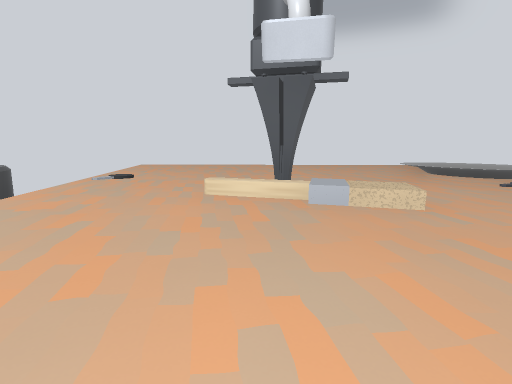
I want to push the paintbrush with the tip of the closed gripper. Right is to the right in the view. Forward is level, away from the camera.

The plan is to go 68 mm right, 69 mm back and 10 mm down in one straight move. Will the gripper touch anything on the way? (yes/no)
yes
